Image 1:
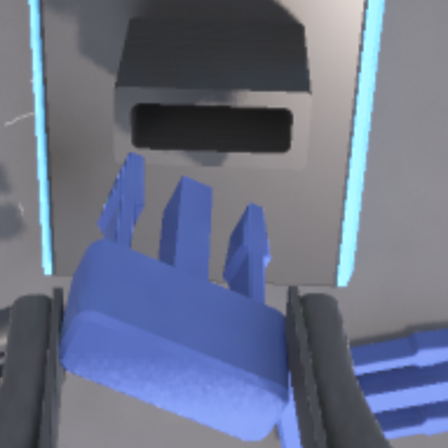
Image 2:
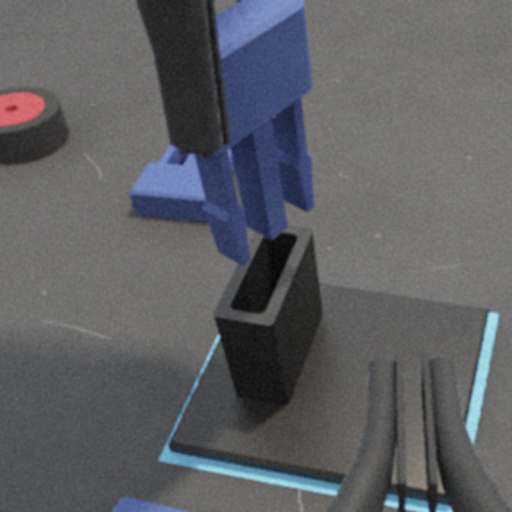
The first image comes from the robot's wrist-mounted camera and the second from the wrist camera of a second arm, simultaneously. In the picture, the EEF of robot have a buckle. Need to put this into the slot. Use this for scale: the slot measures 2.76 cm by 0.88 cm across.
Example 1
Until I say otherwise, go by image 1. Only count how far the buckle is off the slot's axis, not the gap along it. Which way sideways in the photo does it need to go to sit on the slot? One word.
right
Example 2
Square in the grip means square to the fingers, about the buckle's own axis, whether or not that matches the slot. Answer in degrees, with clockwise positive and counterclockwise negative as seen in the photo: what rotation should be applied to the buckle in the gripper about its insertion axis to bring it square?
-24°
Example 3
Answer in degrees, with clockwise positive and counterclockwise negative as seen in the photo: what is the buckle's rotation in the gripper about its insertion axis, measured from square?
+24°
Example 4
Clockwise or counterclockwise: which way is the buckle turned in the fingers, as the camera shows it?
clockwise
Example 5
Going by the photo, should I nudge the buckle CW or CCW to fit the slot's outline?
Nudge it 24° CCW.
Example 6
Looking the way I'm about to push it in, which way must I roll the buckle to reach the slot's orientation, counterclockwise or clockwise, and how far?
Counterclockwise, 24°.
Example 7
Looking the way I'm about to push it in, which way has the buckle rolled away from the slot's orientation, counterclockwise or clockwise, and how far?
Clockwise, 24°.
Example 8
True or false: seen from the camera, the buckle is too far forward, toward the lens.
False
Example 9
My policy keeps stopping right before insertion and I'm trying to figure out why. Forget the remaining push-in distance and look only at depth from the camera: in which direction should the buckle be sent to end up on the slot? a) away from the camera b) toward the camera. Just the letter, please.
b
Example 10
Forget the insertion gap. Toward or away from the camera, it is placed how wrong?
Too far away from the camera
